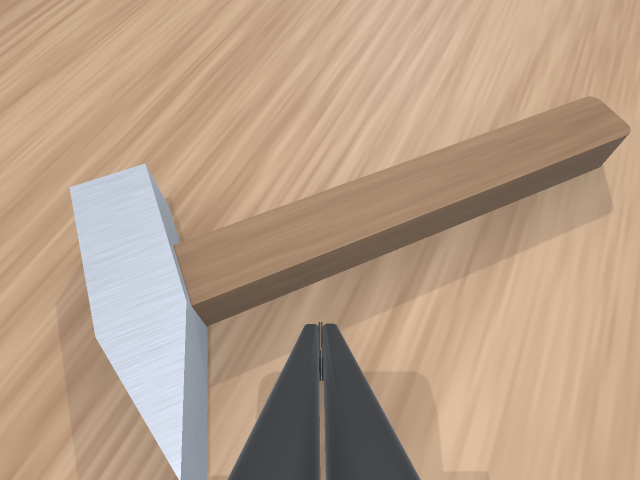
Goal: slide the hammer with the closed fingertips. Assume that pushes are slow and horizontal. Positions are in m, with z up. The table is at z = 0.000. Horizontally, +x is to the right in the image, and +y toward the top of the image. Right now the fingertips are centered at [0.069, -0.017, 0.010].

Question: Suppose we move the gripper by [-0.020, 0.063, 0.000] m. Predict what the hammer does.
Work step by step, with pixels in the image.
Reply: The push goes from [320, 333] to [276, 196].
In the image, it goes mostly up.
The center of mass is at [178, 278]. Projected to the push's height, it's at [182, 283].
The push's line passes right of the center of mass.
Pushing up, right of the center of mass, turns it counterclockwise.
Answer: It slides, and turns counterclockwise by about 35° (seen from above).
